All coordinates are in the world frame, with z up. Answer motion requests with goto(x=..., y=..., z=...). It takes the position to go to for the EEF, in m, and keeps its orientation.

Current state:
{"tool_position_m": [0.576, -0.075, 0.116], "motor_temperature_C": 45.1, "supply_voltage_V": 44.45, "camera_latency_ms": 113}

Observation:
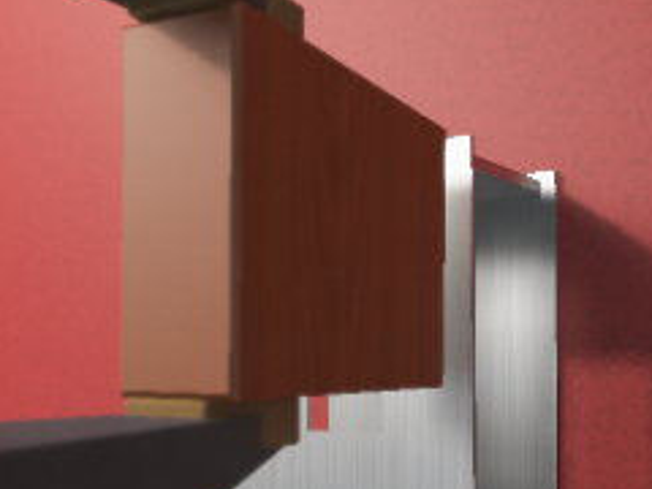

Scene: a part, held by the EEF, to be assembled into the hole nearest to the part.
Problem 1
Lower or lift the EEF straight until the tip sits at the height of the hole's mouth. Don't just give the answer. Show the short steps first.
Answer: Now at [0.576, -0.075, 0.116]
Move by [0.000, 0.000, -0.015]
x: 0.576 + 0.000 = 0.576
y: -0.075 + 0.000 = -0.075
z: 0.116 - 0.015 = 0.101
So: goto(x=0.576, y=-0.075, z=0.101)
